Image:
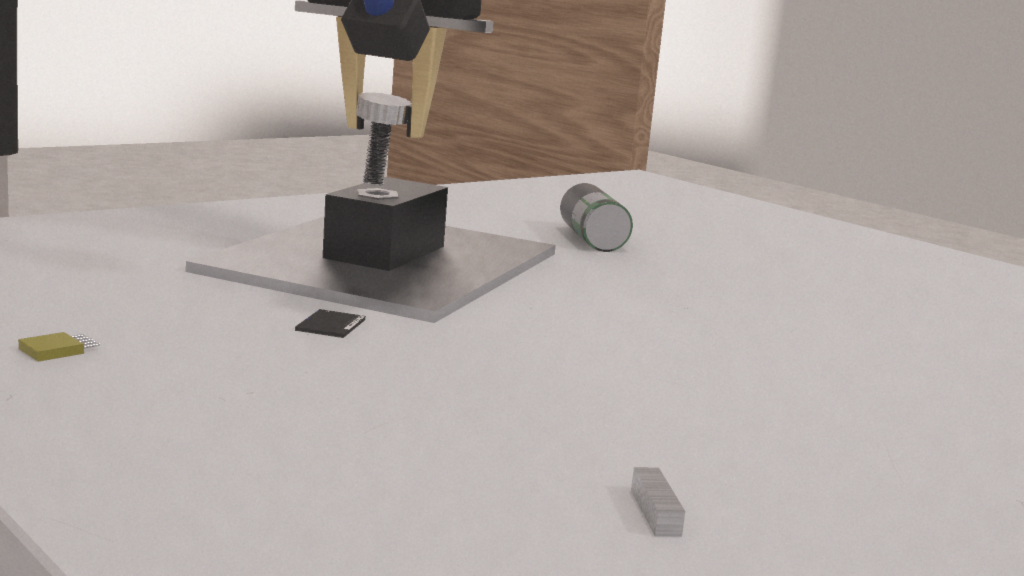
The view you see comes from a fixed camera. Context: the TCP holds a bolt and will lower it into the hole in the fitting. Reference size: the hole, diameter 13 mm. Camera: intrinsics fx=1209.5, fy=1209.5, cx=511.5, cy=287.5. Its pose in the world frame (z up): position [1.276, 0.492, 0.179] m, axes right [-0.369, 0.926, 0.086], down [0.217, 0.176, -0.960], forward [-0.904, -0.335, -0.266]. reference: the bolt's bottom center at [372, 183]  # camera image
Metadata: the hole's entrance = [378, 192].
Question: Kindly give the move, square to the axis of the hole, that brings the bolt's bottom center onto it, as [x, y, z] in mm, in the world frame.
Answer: [-6.1, 0.4, 0.0]

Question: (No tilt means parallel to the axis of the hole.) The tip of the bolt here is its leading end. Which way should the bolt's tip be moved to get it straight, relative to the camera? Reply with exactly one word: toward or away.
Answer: toward

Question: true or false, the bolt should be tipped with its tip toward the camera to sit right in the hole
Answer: true

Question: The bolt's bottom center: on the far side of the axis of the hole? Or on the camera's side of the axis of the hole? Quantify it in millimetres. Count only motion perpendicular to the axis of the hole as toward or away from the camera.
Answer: Can't tell exactly from this view: probably between 10.0 mm to the camera's side and 2.0 mm to the far side. I'd look again from closer, or from another side.

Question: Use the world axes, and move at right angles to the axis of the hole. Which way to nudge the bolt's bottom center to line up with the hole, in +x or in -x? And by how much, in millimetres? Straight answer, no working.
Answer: -x, 6.1 mm

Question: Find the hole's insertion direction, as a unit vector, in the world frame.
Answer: [0.00, 0.00, -1.00]

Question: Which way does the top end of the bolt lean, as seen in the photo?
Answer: Right

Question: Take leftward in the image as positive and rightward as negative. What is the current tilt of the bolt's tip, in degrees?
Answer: 5°

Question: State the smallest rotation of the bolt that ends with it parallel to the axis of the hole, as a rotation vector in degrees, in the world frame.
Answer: [7, -2, 0]

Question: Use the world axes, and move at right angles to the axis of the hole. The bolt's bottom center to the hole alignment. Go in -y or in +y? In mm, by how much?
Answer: +y, 0.4 mm
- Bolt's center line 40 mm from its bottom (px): [383, 112]
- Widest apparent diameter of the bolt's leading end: 21 px
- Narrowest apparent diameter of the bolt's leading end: 6 px
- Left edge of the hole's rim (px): [366, 191]
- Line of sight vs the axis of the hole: 79°
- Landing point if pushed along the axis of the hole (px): [372, 194]
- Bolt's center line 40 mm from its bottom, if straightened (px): [377, 110]
